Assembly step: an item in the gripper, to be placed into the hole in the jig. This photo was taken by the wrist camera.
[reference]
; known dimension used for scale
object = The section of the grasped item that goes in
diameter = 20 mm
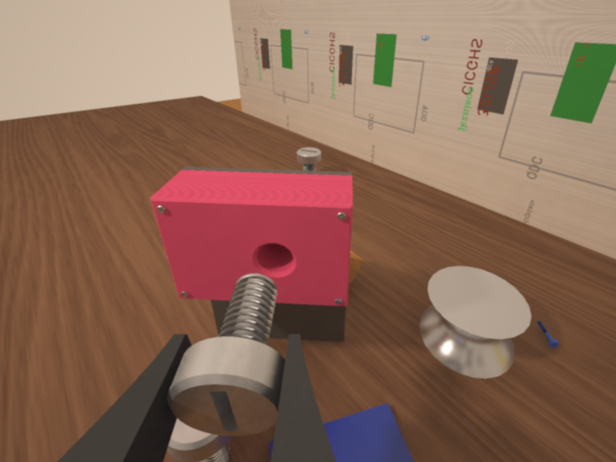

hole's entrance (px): (274, 260)
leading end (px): (256, 287)
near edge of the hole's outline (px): (279, 246)
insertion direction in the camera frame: [0.05, -0.47, 0.88]
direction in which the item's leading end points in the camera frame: [0.00, -0.53, 0.85]
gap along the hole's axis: 2.97 cm
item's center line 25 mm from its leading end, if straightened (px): (240, 333)
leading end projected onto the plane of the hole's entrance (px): (270, 248)
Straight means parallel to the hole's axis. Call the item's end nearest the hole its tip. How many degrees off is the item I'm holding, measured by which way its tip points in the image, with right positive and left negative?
-4°
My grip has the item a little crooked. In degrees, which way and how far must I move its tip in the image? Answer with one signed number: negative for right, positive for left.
-4°
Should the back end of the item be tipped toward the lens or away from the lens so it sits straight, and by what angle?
Toward the lens, 3°
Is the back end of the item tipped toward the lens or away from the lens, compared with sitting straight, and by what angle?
Away from the lens, 3°
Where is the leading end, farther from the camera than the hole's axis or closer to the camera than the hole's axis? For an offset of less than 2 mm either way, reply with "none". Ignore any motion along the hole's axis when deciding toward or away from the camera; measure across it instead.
closer
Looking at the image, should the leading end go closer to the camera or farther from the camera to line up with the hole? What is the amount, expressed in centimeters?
0.76 cm farther
